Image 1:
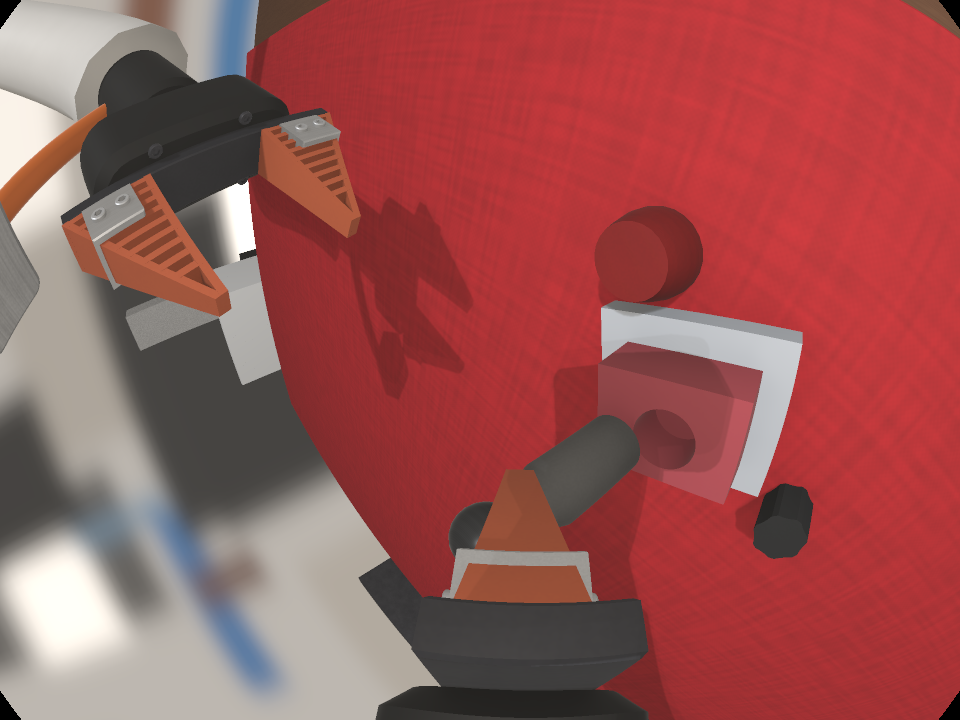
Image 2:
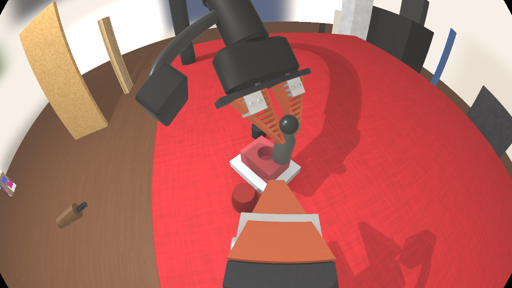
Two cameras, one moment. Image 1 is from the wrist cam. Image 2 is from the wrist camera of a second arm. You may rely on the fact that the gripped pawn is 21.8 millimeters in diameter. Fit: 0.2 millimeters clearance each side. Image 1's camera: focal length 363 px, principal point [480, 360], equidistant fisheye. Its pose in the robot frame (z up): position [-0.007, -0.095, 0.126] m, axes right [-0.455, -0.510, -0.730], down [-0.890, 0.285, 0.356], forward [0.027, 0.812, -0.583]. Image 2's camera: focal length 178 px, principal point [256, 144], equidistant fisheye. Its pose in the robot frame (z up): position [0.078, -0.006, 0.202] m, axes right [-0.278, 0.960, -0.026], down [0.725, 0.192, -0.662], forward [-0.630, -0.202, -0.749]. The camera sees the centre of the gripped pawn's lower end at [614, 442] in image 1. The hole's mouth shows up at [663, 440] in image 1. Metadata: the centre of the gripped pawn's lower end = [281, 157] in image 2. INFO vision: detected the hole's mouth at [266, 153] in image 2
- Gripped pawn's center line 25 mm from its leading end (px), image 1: [566, 480]

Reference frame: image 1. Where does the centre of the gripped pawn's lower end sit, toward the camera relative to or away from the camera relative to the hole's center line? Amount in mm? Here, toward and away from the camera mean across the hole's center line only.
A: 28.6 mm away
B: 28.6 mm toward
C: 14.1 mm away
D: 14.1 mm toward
C

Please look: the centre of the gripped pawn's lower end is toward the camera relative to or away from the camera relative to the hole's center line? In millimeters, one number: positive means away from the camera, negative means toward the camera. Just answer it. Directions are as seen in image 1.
14.1

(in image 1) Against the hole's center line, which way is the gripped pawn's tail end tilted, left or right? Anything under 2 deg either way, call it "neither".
Left

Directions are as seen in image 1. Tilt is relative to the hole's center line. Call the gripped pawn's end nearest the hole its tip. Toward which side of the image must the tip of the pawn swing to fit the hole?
Left
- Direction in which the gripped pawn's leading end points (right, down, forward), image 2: [-0.02, 0.60, 0.80]
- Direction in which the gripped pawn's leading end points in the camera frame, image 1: [0.79, -0.32, 0.53]
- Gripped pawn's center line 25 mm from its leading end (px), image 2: [284, 144]

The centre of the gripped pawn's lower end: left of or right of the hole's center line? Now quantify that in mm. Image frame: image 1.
12.2 mm left

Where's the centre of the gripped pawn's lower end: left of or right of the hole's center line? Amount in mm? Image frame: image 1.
12.2 mm left
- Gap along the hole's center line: 1.1 mm
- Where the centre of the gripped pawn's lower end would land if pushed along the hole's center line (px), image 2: [281, 157]
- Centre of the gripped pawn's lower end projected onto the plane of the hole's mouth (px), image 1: [615, 441]
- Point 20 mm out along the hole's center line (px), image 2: [266, 141]
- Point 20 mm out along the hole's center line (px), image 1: [635, 477]
